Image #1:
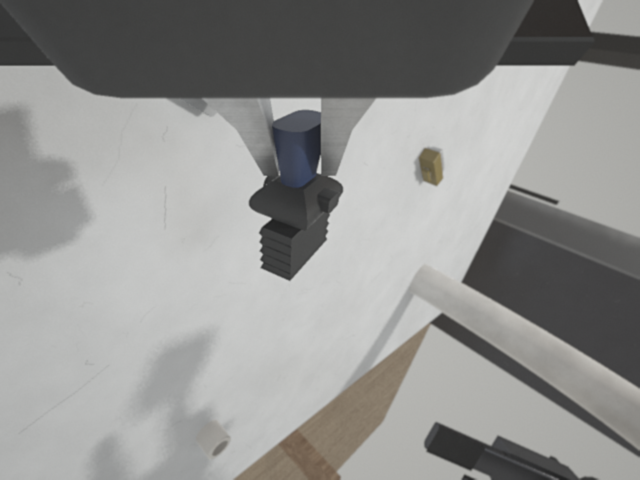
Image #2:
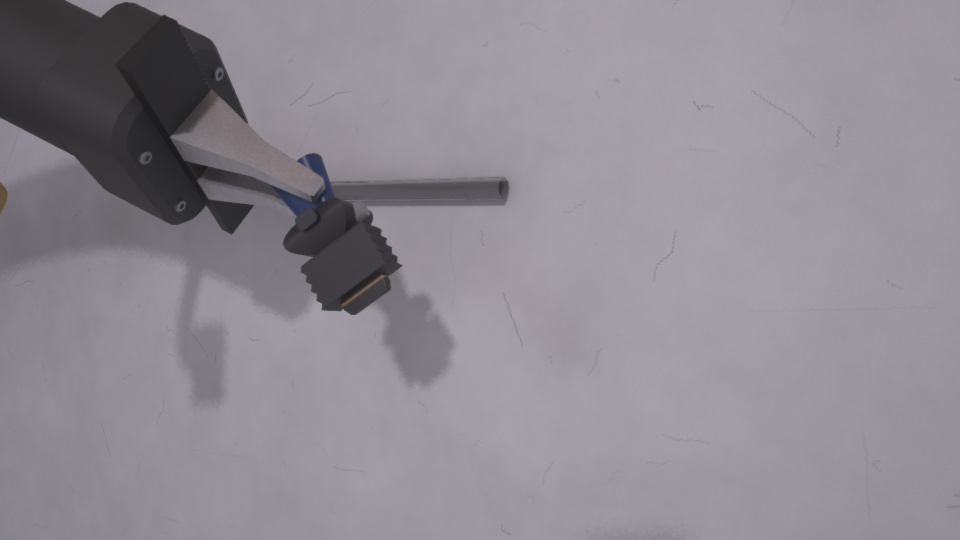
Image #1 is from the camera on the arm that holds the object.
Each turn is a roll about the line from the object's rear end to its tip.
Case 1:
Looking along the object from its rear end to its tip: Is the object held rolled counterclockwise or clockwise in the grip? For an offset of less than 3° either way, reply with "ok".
clockwise
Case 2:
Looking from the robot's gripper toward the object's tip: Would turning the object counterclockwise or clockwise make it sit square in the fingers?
counterclockwise
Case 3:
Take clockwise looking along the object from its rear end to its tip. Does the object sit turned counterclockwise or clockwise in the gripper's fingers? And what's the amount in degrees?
27.9° clockwise
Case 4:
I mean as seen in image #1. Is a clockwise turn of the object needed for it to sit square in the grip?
no
